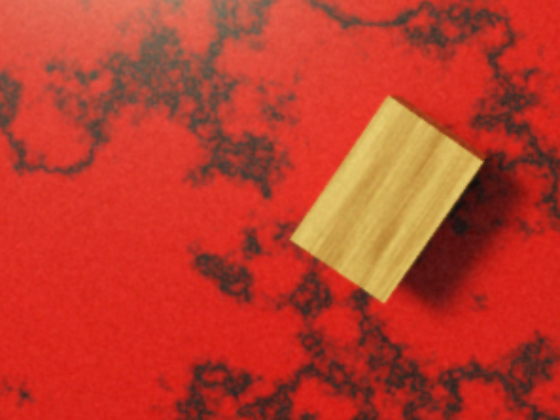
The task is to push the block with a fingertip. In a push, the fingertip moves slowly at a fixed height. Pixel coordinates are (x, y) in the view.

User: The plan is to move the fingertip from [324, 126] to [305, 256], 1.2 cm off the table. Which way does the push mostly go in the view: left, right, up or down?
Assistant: down

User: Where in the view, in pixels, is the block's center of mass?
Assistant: [392, 195]

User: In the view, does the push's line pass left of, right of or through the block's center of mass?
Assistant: Left of it

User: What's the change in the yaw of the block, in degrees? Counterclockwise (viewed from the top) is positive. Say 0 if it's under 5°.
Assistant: 18
